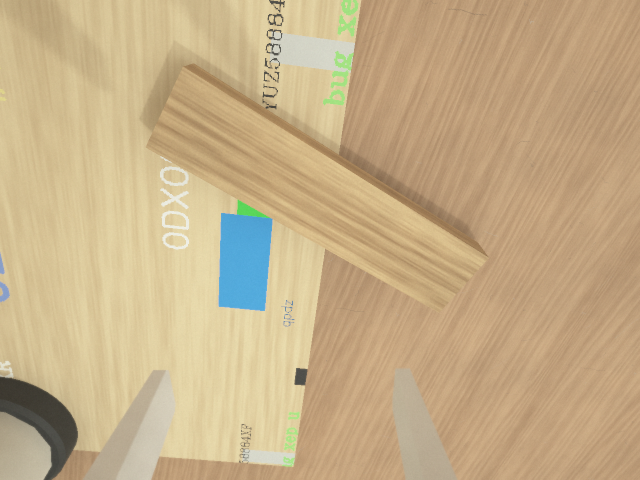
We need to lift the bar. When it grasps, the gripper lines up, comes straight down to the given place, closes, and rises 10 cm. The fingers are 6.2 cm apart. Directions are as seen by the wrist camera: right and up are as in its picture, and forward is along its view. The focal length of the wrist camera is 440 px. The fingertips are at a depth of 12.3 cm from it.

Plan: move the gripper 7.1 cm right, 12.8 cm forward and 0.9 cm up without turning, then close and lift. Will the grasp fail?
Yes

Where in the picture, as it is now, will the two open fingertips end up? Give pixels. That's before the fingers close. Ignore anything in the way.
(372, 296) and (481, 295)

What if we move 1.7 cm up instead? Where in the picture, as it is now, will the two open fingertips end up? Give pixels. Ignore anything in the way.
(172, 327) and (393, 325)

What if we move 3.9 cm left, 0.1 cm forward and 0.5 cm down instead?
(33, 403) and (253, 401)

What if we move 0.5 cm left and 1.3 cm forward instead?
(169, 373) and (369, 371)

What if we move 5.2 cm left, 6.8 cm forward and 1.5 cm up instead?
(106, 299) and (249, 298)

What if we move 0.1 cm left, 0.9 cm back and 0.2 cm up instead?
(156, 392) and (394, 390)
